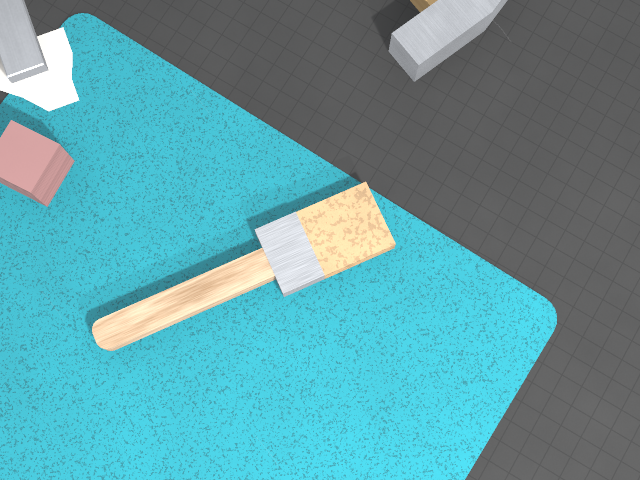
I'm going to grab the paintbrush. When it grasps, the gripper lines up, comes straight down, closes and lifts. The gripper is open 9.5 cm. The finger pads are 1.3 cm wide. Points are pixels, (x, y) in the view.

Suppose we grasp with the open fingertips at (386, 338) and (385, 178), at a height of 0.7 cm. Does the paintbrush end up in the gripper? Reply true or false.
false
